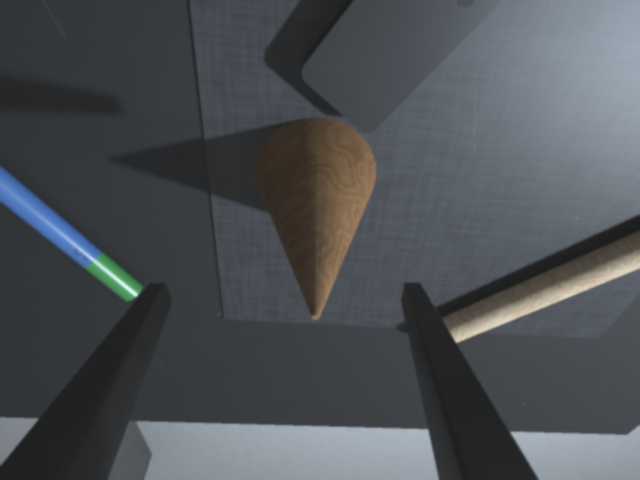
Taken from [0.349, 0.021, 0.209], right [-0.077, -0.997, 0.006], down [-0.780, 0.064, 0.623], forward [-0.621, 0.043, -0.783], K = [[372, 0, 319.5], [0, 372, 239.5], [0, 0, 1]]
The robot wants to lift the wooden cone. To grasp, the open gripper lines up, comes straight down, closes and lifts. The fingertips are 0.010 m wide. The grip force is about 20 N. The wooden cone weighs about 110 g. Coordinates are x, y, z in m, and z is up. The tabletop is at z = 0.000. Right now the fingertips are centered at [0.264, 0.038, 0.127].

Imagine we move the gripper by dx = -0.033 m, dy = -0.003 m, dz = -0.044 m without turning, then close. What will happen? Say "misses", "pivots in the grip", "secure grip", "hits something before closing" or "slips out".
secure grip

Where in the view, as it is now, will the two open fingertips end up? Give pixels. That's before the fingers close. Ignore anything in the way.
[229, 271] and [388, 271]

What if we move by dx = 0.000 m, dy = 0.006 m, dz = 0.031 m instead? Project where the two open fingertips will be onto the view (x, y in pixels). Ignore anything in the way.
[109, 381] and [401, 380]

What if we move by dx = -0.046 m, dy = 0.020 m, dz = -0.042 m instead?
[185, 296] and [339, 296]
